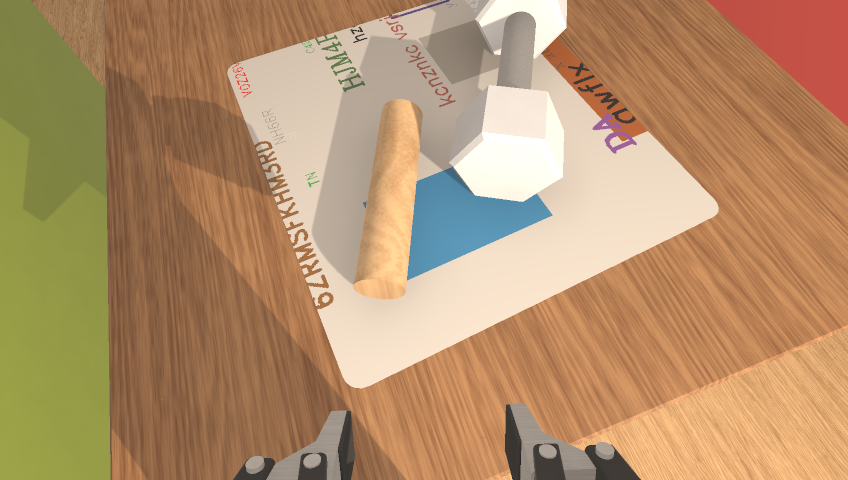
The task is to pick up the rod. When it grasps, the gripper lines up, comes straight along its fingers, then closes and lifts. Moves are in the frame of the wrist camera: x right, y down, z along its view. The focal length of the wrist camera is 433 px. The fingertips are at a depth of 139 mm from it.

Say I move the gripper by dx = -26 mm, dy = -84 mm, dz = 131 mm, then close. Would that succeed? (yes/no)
yes
